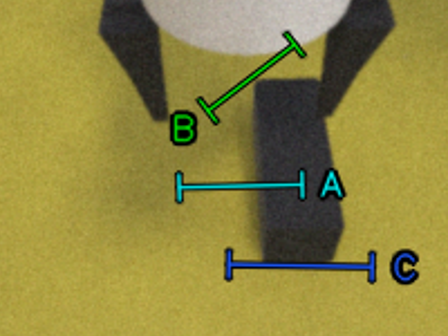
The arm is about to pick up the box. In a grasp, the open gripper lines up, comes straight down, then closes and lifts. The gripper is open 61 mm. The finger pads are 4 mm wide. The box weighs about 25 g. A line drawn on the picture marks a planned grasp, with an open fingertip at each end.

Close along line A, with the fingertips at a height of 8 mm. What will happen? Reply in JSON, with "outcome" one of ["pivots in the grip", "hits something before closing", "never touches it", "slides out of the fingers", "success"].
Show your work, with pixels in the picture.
Open fingertips: [179, 187] and [302, 184]
Way in: a finger hits the box at [319, 153].
Answer: {"outcome": "hits something before closing"}
